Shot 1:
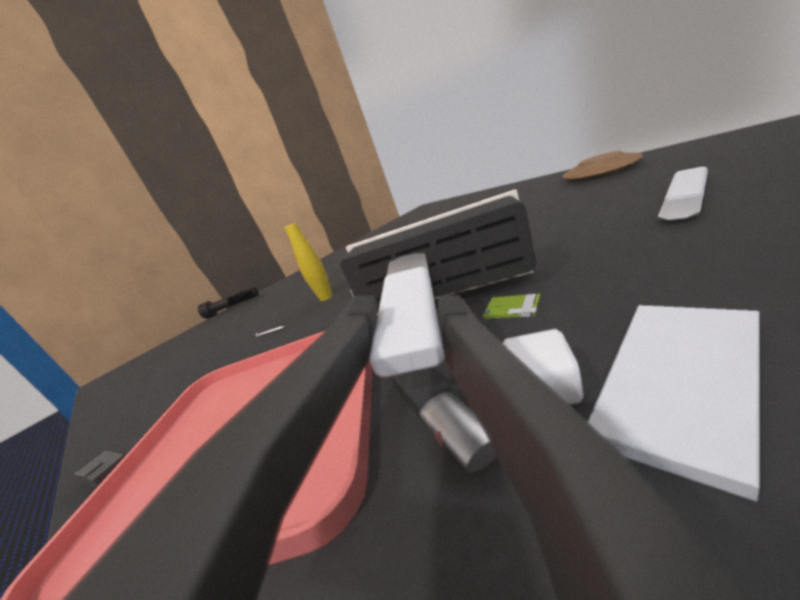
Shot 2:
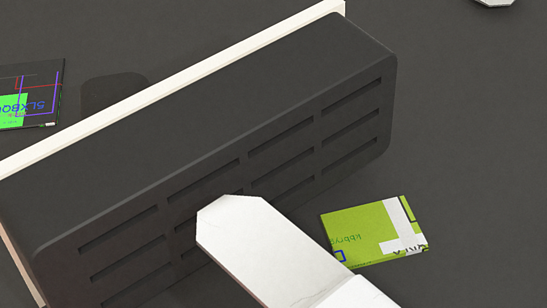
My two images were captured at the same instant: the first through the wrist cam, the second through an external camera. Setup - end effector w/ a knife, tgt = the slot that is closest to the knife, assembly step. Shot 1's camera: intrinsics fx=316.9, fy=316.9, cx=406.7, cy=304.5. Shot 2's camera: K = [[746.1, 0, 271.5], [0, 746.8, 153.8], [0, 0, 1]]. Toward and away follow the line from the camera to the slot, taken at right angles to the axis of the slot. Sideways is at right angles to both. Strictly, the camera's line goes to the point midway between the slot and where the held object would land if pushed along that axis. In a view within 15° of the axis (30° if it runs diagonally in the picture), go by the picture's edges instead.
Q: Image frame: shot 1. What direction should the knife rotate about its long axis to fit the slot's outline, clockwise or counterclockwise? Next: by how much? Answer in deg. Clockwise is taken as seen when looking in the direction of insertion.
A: counterclockwise, 4.8 degrees
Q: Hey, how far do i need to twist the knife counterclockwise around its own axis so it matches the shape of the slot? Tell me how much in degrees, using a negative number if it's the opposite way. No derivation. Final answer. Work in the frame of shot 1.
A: +4.8
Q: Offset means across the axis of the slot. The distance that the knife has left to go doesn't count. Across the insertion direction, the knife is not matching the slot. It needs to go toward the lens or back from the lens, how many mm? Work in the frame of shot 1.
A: Toward the lens, 2.3 mm.
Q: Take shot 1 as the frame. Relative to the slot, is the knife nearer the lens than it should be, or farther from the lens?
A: Farther
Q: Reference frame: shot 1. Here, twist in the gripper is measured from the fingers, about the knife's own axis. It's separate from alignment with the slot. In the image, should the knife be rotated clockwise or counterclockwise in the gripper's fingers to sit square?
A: clockwise
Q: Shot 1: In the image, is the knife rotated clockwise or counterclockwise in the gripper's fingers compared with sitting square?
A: counterclockwise
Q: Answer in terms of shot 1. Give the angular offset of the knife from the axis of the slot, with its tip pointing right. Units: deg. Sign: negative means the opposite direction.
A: -5.1
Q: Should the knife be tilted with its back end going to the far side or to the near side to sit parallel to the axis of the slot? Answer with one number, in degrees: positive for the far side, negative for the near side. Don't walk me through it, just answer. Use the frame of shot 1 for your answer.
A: +3.7
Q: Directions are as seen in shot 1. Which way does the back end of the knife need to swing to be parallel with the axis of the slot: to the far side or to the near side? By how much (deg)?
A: far side, 3.7 degrees
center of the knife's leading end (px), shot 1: (407, 256)
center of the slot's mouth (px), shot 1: (412, 250)
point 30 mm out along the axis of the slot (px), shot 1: (407, 264)
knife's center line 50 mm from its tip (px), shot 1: (407, 282)
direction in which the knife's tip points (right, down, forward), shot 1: [0.00, -0.41, 0.91]
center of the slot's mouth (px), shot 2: (204, 180)
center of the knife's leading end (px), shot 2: (211, 204)
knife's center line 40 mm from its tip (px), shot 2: (310, 291)
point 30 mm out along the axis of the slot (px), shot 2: (264, 247)
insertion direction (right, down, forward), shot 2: [-0.59, -0.57, 0.57]
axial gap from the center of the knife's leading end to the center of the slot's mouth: 8.2 mm
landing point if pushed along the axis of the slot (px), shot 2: (195, 187)
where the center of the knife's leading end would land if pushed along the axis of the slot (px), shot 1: (408, 252)
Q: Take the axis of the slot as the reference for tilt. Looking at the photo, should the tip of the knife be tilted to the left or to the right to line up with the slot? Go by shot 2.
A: To the right.
